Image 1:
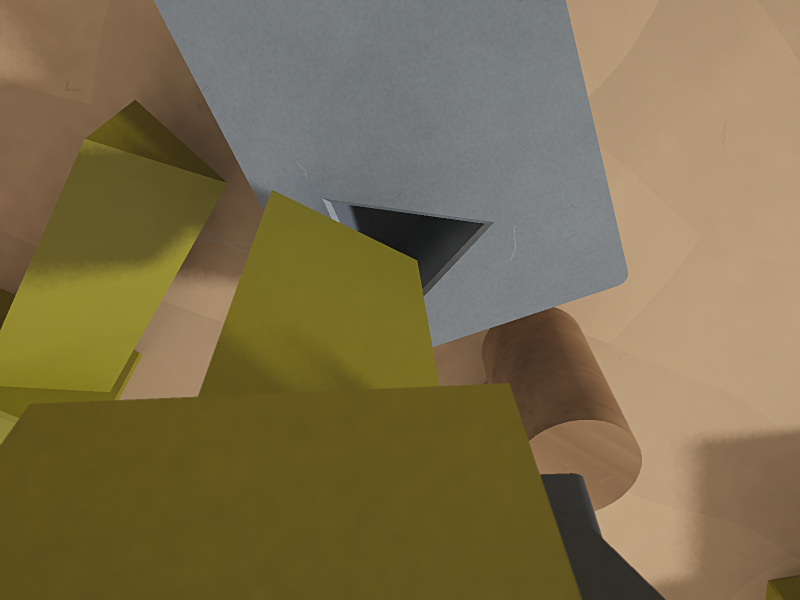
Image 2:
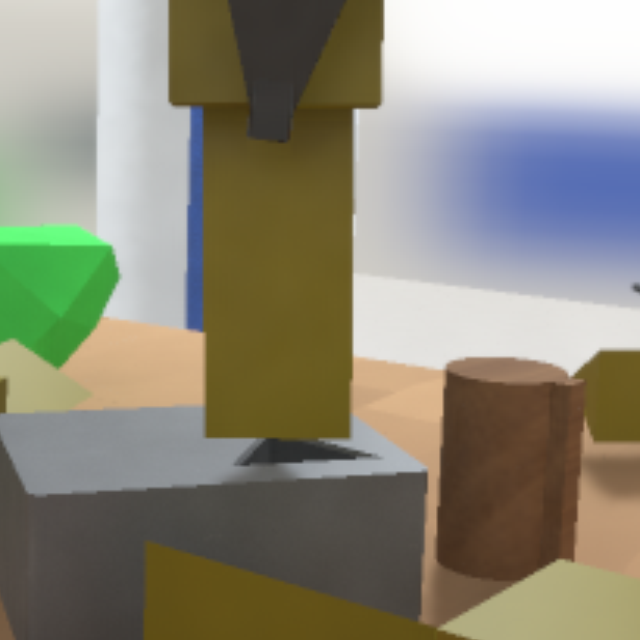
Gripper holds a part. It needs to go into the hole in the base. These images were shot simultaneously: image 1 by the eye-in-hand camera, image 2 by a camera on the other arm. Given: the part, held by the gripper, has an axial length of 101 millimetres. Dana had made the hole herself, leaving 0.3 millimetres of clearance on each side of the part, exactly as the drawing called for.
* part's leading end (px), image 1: (326, 263)
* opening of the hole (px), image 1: (401, 255)
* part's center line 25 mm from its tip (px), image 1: (319, 328)
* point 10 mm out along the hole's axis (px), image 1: (403, 277)
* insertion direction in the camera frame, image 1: [-0.03, -0.50, 0.86]
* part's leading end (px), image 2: (279, 428)
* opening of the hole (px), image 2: (294, 449)
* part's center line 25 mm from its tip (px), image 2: (279, 315)
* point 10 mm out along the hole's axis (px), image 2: (295, 407)
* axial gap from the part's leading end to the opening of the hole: 9 mm
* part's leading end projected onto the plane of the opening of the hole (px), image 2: (278, 467)
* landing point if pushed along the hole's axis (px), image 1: (328, 244)
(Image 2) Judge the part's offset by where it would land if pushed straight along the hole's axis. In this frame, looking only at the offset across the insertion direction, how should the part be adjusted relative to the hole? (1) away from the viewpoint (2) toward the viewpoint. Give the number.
1
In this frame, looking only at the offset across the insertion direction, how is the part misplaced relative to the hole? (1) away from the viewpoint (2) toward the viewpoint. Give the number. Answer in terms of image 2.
2
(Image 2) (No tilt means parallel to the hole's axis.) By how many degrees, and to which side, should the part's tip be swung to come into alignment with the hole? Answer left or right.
2 degrees, left
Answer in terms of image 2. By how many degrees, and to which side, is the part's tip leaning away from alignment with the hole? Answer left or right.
2 degrees, right
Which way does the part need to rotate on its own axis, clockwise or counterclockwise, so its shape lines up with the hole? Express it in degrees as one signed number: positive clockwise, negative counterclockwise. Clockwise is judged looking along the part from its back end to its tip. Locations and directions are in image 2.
-20
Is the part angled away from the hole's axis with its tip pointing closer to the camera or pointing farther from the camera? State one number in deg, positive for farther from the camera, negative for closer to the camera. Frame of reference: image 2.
-1
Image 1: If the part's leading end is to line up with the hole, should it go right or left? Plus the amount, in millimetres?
15 mm right
